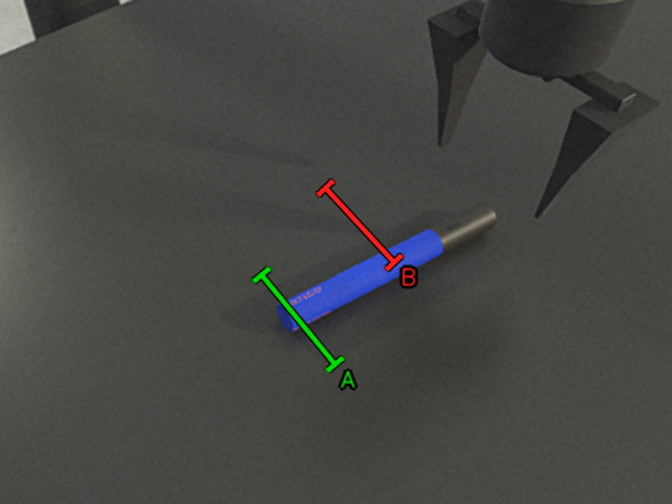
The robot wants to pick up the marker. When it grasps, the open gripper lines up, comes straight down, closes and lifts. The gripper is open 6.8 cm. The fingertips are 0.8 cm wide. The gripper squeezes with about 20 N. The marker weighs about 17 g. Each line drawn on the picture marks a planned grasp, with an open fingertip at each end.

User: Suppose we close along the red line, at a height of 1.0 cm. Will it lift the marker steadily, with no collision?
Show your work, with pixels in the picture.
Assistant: Open fingertips: (325, 188) and (394, 262)
Way in: a finger hits the marker at (391, 257).
Answer: No.
